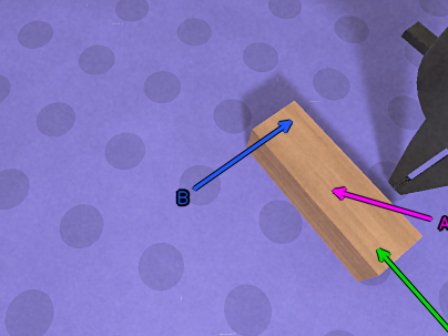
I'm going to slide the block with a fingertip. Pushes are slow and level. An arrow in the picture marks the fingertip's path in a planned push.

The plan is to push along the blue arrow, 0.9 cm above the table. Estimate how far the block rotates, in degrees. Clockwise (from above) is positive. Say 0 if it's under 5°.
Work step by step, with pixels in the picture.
The push goes from (194, 188) to (289, 122).
In the picture, it goes mostly right.
The center of mass is at (324, 187). Projected to the push's height, it's at (321, 191).
The push's line passes above the center of mass.
Pushing right, above the center of mass, turns it clockwise.
Answer: 29
